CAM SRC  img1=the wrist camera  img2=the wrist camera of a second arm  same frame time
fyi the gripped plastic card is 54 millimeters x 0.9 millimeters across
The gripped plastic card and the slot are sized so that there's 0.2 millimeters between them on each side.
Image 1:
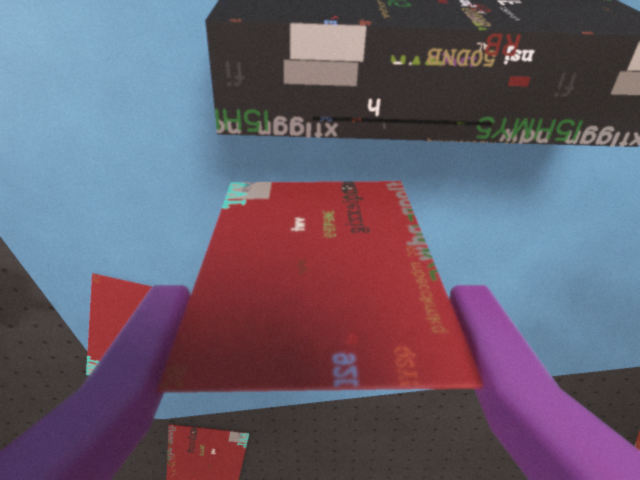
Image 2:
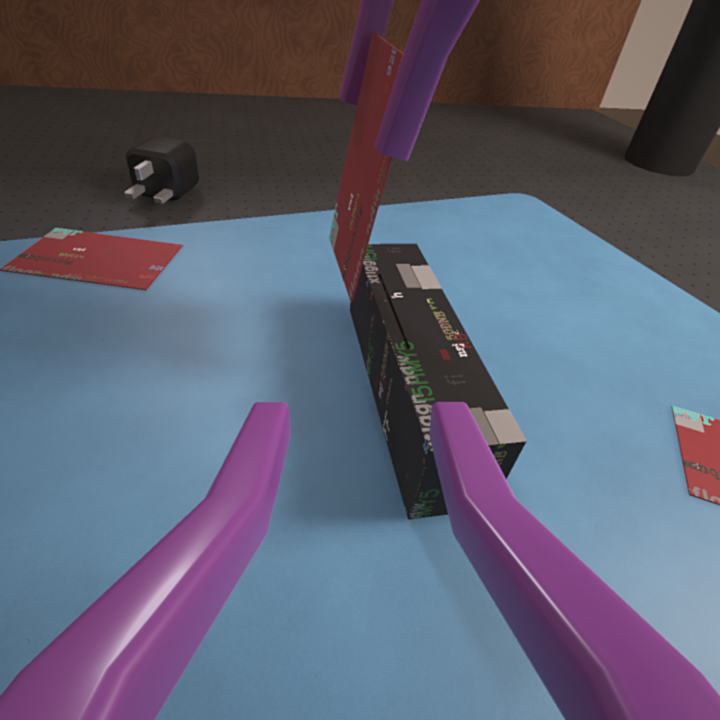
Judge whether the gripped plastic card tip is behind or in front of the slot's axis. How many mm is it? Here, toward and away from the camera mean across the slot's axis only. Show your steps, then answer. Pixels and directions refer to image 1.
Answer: Image 1: tip at [316, 182], slot at [402, 121]
Image 2: tip at [339, 267], slot at [392, 307]
Let g be the gap along the axis, d the offset away from image 1's camera, and s the offset to the right in image 1
s ≈ -28.9 mm
In image 1 it looks 9.1 mm out along the axis: 0.45 g + 0.87 d + 0.19 s = 9.1
In image 2 it looks 14.1 mm out along the axis: 0.82 g - 0.29 d - 0.49 s = 14.1
Solving: g = 5.0 mm, d = 14.2 mm
=> 14.2 mm behind
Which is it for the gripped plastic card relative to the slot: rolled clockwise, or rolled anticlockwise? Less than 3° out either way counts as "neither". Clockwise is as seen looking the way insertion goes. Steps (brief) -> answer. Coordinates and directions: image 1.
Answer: Across its tip, its midline runs from [235, 183] to [396, 182]
Matched to the slot, that would run from [235, 180] to [396, 184]
So it's rolled about 2° anticlockwise
=> neither
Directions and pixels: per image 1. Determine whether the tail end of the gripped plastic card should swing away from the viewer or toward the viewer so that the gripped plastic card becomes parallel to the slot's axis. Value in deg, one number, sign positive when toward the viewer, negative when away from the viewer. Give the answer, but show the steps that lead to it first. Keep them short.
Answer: Tip at [316, 182]
50 mm back along its center line: [318, 269]
If it were straight, that would be at [315, 294]
The difference has a component of 23.1 px toward the viewer
At about 3.16 px/mm, that's 23.1 / 3.16 = 7.3 mm
Its tail end leans asin(7.3 / 50) = 8° that way, so its tip points away from the viewer
=> -8
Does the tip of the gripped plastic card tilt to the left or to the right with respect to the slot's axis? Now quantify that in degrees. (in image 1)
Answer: 2° left
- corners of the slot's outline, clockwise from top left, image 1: [315, 116], [488, 121], [487, 125], [315, 120]
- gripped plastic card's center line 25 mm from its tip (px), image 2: [351, 216]
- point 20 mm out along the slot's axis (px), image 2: [399, 266]
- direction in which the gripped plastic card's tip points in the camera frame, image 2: [-0.24, 0.73, 0.64]
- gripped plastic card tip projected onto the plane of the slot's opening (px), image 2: [338, 276]
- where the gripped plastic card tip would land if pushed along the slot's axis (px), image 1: [316, 174]
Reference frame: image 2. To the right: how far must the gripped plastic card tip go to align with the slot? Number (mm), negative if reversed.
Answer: 25.3
